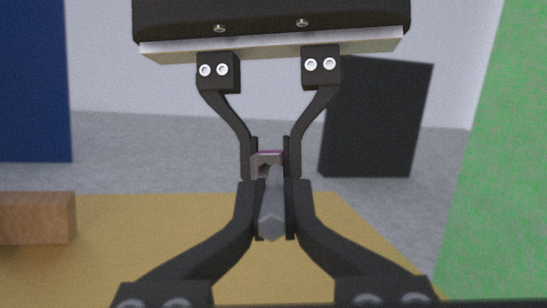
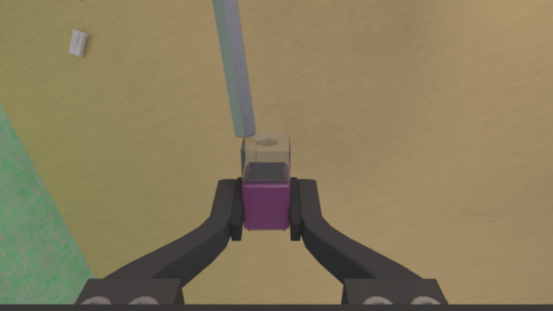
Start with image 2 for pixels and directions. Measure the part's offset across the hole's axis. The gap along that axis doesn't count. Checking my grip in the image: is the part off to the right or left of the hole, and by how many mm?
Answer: Left, 5 mm
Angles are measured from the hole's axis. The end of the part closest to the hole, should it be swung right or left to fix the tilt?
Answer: It should be swung left.
